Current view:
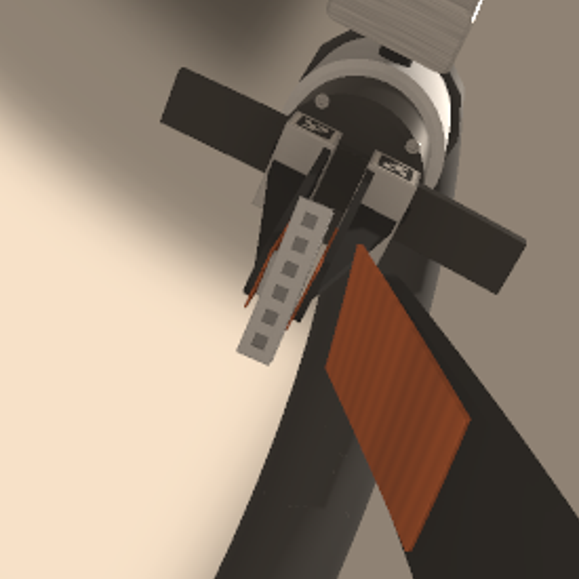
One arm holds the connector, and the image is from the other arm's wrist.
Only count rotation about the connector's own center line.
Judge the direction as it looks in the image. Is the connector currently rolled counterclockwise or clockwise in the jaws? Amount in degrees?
5 degrees counterclockwise

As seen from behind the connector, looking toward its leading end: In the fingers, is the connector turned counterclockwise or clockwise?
clockwise

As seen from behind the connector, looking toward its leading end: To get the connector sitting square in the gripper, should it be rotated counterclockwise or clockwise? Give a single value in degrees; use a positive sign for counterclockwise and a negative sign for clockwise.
+5
